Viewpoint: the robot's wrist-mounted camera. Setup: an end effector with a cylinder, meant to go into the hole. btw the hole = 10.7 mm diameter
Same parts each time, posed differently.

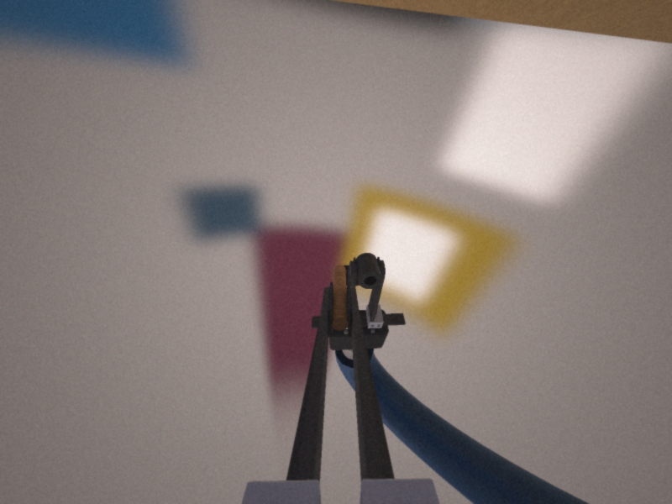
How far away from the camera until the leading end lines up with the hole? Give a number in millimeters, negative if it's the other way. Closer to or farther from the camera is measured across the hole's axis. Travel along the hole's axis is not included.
18
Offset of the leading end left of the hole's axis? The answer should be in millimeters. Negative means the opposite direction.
24
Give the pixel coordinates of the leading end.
(339, 269)
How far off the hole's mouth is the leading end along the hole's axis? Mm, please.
1 mm

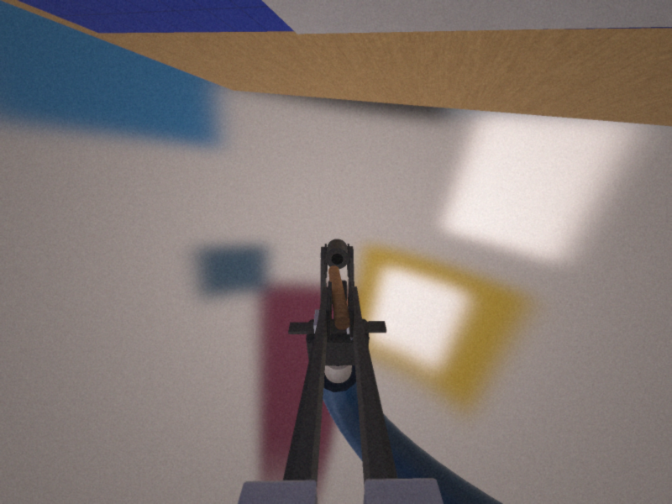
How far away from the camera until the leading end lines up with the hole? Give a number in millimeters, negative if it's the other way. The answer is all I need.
-1
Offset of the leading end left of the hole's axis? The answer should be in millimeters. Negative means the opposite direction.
3
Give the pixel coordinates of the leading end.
(333, 270)
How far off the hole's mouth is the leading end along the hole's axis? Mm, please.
21 mm

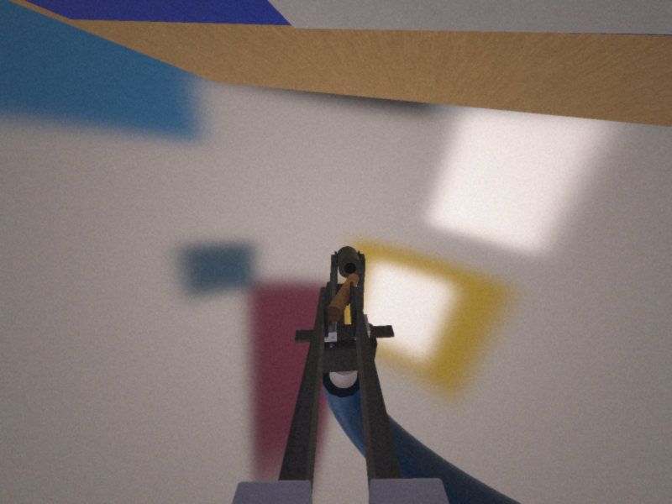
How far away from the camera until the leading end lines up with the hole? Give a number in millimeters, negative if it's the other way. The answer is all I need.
-2
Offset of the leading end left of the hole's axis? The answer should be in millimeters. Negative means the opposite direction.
-1
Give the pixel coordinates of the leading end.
(353, 278)
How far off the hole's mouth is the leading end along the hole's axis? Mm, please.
14 mm

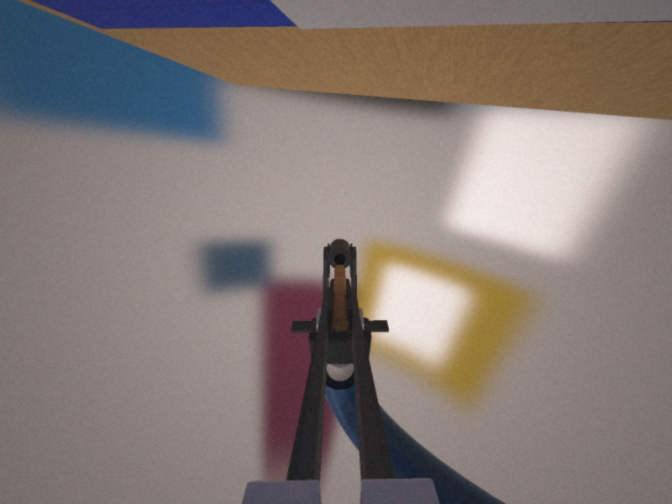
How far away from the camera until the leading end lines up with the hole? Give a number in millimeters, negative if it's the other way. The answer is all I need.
0
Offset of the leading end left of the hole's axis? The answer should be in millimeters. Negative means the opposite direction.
0
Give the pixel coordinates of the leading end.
(339, 269)
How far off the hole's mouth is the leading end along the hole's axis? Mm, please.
20 mm
